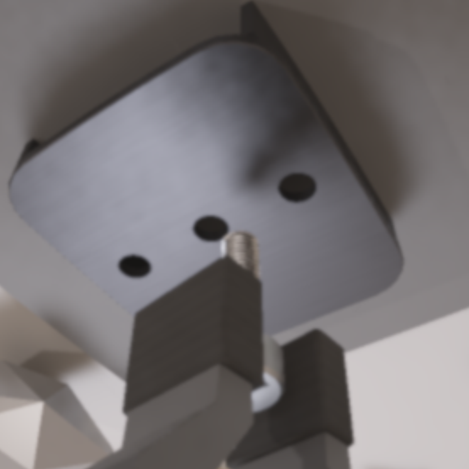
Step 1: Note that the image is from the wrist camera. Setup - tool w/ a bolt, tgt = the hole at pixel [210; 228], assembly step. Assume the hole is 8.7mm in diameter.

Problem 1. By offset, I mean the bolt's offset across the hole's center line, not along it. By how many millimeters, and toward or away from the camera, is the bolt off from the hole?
6.6 mm toward the camera.

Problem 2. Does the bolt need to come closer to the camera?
No.

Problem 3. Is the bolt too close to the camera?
Yes.

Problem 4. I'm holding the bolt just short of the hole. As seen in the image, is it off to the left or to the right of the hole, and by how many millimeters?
To the right, 6.7 mm
